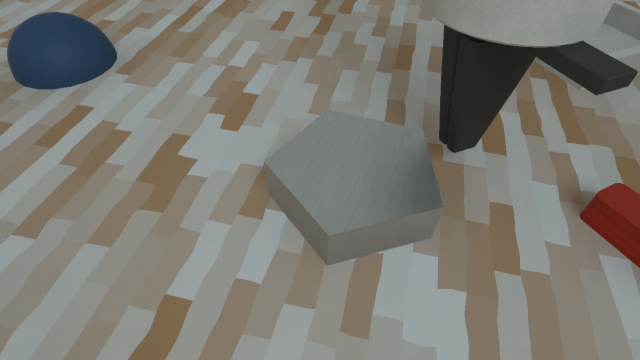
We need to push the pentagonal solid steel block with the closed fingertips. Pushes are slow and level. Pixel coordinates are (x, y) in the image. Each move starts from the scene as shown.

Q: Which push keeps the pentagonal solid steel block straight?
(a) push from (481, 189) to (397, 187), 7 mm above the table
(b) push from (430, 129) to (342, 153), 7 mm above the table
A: (a)

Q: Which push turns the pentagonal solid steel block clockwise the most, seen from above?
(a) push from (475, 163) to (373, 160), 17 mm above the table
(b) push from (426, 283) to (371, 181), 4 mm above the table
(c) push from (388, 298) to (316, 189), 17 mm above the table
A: (c)

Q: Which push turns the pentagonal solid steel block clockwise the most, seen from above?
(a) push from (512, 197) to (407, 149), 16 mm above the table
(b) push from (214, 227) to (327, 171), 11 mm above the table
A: (b)
